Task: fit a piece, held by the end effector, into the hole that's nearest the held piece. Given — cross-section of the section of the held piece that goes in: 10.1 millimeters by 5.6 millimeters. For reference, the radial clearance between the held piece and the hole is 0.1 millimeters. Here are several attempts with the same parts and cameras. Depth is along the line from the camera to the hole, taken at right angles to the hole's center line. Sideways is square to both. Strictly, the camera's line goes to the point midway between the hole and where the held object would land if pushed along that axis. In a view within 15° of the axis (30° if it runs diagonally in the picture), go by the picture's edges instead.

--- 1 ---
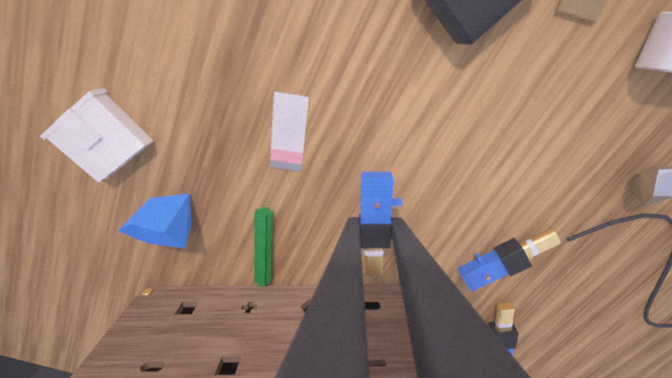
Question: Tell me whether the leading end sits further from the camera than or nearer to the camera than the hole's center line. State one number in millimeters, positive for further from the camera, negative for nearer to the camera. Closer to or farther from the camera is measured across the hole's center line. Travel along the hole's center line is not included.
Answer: 0.0

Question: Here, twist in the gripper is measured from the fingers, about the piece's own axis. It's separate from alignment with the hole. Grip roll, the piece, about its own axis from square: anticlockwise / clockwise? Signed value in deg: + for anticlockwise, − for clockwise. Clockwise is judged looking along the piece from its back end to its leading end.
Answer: 0

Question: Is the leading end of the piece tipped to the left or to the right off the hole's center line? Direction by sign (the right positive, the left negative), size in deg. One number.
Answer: 0

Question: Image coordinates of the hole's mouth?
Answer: [371, 305]

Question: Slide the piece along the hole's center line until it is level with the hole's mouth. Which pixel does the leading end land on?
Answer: [371, 305]

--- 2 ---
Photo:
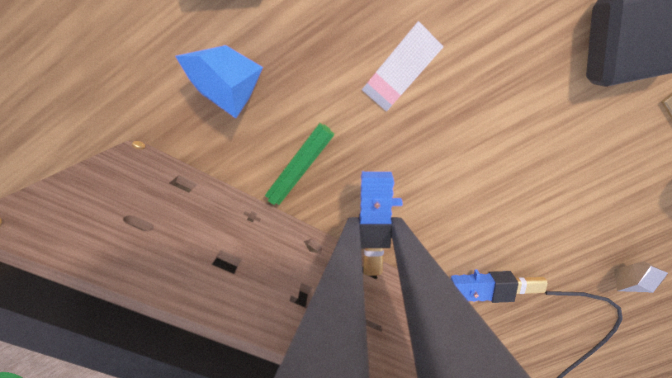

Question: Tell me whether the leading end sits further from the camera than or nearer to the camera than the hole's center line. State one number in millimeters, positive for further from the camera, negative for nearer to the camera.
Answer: -1.3

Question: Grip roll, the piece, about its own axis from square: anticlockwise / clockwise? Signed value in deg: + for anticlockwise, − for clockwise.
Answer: 0

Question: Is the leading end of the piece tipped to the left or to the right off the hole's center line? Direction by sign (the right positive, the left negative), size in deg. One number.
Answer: 27

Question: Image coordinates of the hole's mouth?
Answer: [369, 272]

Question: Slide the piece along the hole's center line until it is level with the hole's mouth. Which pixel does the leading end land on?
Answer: [370, 275]

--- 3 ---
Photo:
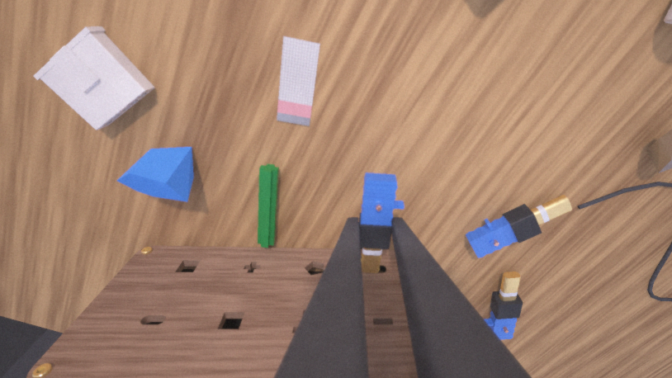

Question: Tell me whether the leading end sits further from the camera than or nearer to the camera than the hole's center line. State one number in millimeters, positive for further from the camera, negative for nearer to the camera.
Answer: -4.2

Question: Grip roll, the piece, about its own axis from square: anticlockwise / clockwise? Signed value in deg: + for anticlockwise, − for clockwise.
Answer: -2

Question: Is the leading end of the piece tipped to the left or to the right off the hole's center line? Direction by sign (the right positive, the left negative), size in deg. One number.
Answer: -2

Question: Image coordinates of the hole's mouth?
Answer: [377, 268]

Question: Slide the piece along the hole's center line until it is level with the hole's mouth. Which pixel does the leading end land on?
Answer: [369, 273]

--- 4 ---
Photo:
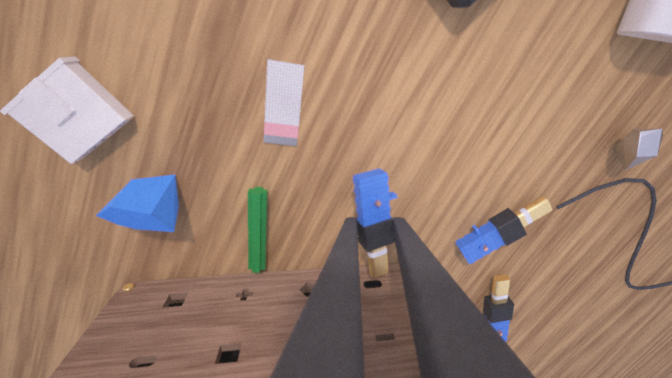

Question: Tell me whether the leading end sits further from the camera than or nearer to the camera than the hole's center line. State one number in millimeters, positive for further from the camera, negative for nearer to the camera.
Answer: -2.7

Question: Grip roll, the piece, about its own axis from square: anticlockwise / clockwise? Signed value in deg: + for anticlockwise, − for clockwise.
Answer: 22

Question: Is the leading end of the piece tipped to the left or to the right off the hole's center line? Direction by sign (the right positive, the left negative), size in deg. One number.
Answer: 7

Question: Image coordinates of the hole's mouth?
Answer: [372, 284]

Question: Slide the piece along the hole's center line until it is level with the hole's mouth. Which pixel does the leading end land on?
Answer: [378, 288]

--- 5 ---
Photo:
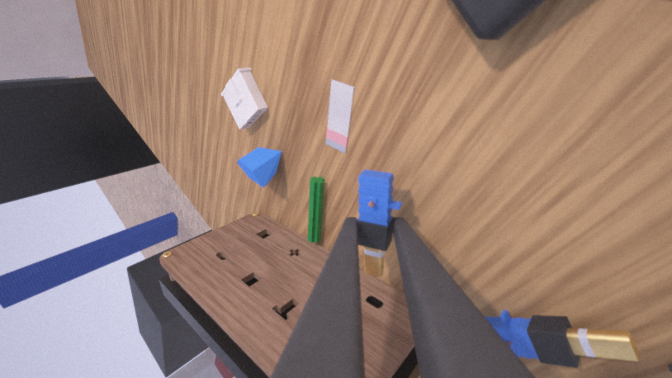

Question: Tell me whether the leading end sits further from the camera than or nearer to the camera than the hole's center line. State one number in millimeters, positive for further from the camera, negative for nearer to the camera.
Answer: -1.3

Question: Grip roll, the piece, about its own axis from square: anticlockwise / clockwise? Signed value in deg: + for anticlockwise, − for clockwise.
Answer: -23

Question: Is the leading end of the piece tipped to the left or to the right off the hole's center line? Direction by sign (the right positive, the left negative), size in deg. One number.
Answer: 1

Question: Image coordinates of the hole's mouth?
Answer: [374, 301]

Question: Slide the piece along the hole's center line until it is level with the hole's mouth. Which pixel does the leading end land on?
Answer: [372, 303]

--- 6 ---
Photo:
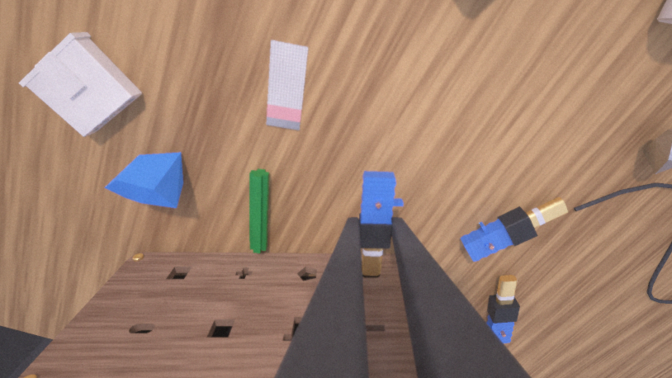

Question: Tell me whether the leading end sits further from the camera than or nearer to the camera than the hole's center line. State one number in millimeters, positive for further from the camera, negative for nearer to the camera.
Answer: -3.0

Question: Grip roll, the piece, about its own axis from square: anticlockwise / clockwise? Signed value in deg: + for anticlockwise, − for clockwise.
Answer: 0

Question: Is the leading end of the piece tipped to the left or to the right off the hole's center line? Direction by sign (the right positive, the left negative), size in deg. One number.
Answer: -1

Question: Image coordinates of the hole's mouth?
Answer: [370, 273]

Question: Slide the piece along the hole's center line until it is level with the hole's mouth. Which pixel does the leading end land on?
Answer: [370, 277]
